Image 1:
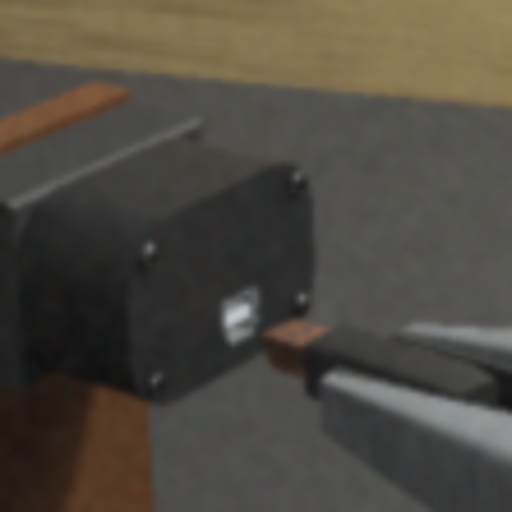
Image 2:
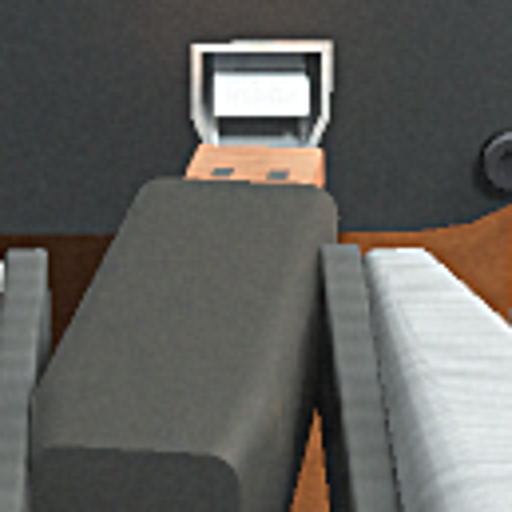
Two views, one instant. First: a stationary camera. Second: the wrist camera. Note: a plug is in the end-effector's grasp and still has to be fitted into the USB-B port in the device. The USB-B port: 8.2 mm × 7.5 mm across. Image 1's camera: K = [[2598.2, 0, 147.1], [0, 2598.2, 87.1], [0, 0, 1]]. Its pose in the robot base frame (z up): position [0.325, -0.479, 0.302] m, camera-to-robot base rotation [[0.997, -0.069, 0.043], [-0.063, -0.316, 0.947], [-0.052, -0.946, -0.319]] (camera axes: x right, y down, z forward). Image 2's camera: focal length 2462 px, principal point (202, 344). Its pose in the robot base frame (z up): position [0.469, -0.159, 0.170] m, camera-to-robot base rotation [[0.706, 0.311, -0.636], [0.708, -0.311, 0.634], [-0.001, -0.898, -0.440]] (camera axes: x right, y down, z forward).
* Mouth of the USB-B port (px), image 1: (240, 317)
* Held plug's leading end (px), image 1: (280, 345)
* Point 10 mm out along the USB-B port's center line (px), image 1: (284, 329)
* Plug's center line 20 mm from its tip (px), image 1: (358, 371)
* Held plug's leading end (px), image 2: (261, 199)
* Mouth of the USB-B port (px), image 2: (260, 104)
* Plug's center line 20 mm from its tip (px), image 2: (218, 313)
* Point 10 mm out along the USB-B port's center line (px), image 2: (266, 159)
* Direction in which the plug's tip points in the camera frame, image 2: [0.15, -0.38, 0.91]
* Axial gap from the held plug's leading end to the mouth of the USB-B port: 9.1 mm
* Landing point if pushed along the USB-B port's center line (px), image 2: (256, 147)
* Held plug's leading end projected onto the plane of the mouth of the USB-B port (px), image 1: (240, 333)
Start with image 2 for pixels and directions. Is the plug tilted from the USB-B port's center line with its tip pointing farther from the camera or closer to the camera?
Farther
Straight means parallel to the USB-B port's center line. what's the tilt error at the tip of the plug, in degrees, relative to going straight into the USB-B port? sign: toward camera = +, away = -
-4°
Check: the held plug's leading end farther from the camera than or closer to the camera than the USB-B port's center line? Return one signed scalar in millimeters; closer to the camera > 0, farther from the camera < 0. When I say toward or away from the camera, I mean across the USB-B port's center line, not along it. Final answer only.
-3.1
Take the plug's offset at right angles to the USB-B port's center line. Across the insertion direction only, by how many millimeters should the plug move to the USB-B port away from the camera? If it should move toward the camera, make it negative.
-3.1 mm
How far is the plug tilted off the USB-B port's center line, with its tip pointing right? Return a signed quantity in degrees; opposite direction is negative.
9
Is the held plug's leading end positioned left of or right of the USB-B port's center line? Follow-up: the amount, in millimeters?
0.6 mm left
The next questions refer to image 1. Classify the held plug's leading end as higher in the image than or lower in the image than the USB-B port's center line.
Lower
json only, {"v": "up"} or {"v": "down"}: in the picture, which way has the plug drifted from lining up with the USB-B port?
{"v": "down"}
